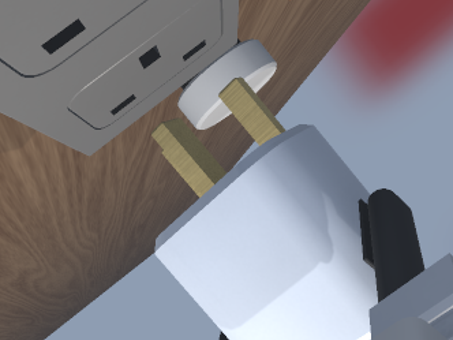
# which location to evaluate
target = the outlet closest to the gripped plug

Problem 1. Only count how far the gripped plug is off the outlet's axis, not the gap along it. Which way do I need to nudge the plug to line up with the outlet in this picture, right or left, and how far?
Right, 3 mm
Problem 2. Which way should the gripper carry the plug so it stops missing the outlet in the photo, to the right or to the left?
It should carry it to the right.
